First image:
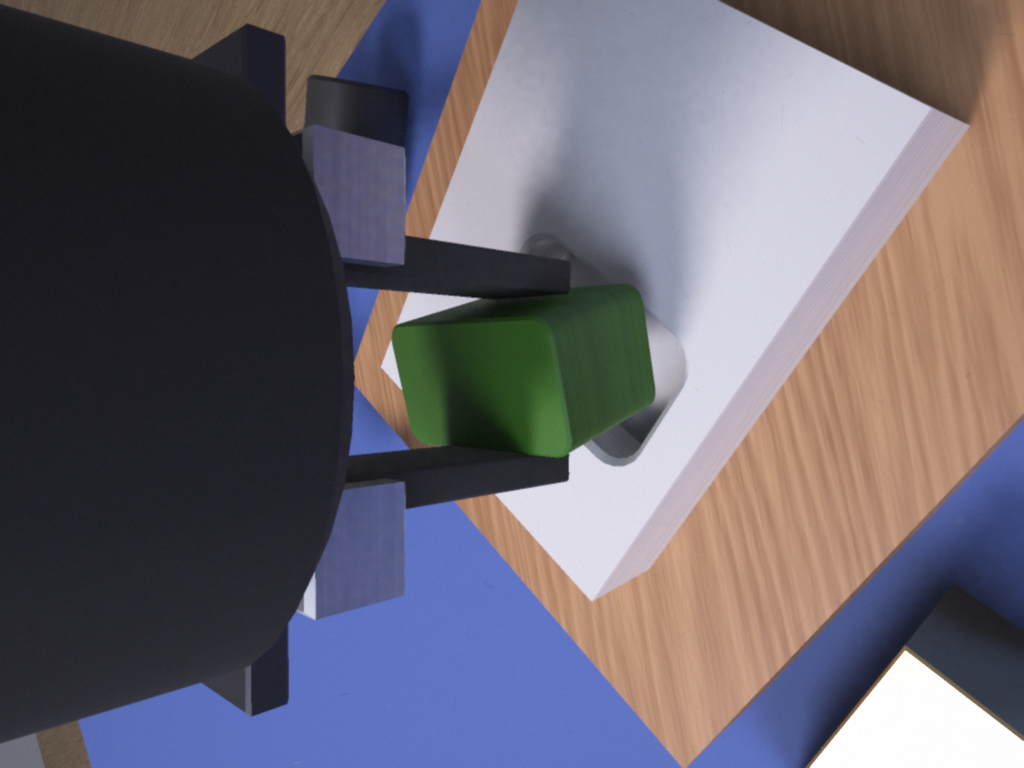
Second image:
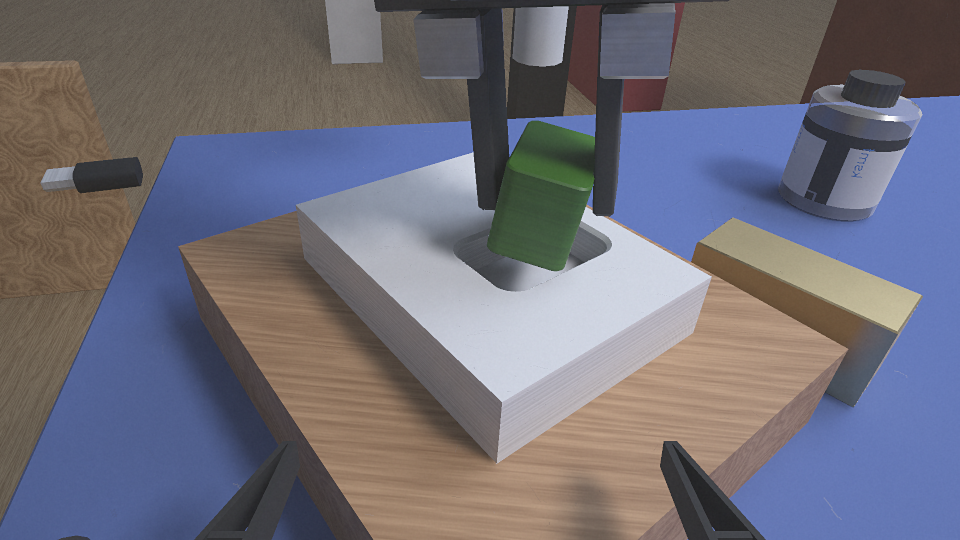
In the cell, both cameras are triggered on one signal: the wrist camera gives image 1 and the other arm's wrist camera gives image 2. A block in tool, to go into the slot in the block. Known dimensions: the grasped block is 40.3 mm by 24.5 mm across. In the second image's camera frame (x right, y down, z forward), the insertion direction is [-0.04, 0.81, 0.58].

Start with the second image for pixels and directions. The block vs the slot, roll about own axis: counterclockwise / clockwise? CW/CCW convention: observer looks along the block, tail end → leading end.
Counterclockwise

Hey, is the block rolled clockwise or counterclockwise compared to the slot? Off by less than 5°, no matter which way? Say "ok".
Counterclockwise

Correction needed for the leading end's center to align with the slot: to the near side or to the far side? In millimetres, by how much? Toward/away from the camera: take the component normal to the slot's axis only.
1.1 mm to the near side

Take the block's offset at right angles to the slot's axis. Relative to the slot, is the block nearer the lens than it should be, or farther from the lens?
Farther

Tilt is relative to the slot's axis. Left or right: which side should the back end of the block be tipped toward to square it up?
Left

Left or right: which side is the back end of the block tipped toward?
Right

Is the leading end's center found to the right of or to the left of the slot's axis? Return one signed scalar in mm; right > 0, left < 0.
-0.4
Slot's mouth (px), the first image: [577, 347]
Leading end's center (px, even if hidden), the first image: [566, 347]
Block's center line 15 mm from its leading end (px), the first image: [519, 367]
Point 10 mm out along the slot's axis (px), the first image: [546, 352]
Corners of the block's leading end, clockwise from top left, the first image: [486, 297], [639, 284], [656, 404], [505, 398]
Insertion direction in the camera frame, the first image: [0.68, -0.13, 0.72]
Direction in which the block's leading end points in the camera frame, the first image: [0.64, -0.29, 0.71]
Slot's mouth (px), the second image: [533, 245]
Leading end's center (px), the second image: [534, 230]
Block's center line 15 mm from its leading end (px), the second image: [546, 190]
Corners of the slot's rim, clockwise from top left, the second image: [449, 246], [552, 206], [616, 244], [510, 294]
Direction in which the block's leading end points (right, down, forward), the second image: [-0.19, 0.79, 0.58]
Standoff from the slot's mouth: 5.1 mm
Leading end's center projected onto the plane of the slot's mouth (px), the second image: [532, 243]
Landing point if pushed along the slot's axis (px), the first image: [581, 345]
